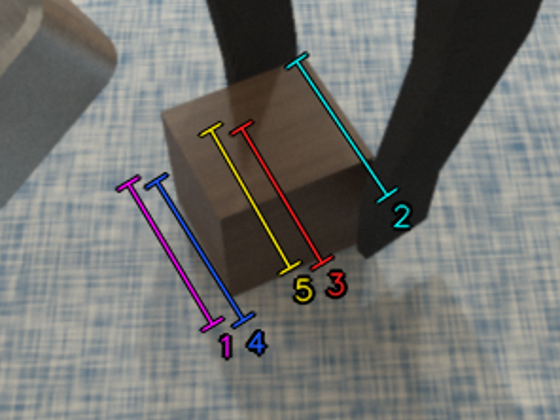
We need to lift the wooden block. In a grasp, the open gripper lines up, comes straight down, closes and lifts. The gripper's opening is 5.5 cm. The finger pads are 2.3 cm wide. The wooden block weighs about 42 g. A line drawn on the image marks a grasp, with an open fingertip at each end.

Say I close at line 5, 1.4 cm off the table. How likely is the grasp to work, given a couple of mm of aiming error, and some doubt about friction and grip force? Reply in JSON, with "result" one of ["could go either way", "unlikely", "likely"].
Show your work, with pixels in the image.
Open fingertips: (210, 129) and (289, 268)
Way in: clear.
The fingers overlap it by 2.6 cm from their tips.
Width at the pads: 3.9 cm
Once gripped, the pads press on it head-on.
Weight: about 42 g
Center of mass: (267, 178), 0.6 cm horizontally from the middle of where it's gripped
The pads can hold that.
Answer: {"result": "likely"}
